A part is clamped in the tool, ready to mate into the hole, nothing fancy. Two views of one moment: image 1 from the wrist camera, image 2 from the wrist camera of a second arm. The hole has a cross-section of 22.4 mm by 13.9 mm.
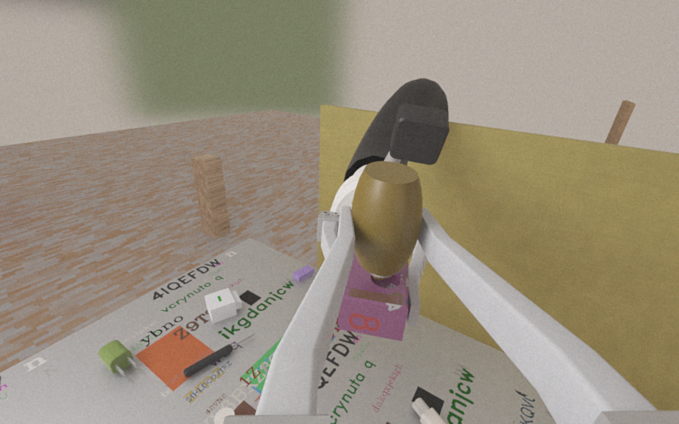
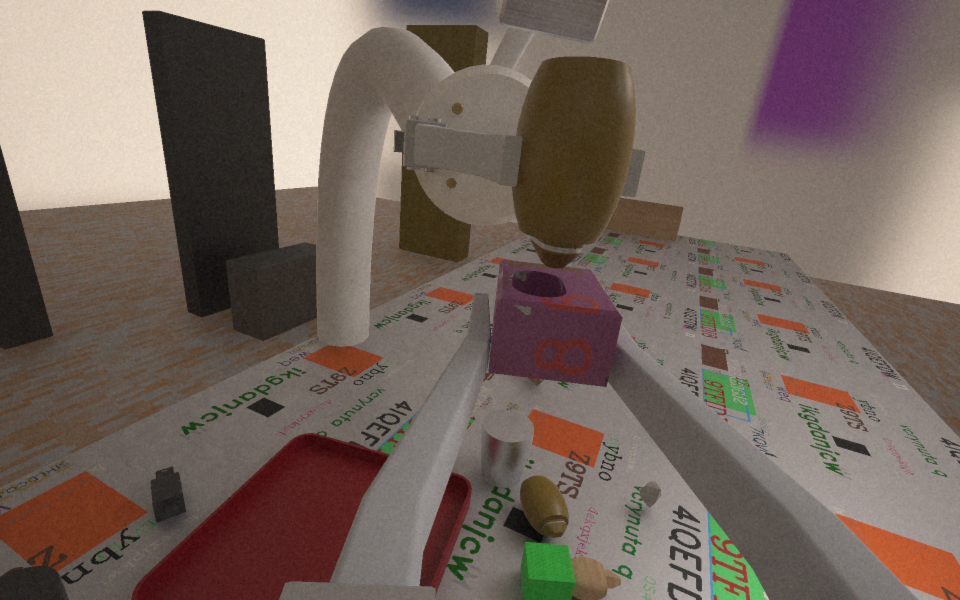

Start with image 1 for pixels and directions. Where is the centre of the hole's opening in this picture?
(386, 272)

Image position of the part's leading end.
(378, 273)

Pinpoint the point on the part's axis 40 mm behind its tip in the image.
(388, 192)

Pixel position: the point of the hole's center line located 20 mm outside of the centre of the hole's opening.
(391, 236)

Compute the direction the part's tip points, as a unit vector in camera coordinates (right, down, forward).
[-0.04, 0.89, 0.46]

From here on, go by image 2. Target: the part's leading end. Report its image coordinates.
(552, 263)

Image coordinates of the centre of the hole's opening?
(538, 282)

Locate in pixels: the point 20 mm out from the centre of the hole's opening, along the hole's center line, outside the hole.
(550, 206)

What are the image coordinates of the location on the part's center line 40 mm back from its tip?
(577, 106)

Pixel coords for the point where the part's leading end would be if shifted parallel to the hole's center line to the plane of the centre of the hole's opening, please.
(549, 277)

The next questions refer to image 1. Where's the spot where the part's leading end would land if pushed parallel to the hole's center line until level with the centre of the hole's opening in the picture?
(377, 280)

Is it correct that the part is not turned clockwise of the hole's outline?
Yes

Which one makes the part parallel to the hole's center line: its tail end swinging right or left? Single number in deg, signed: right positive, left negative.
0

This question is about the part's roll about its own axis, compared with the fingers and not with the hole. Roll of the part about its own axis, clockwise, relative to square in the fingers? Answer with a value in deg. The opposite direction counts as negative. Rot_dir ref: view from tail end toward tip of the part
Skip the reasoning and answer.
0

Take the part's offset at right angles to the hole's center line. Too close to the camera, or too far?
Too close.

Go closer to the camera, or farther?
Farther.

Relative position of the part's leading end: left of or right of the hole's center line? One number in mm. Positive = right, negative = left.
-3.7
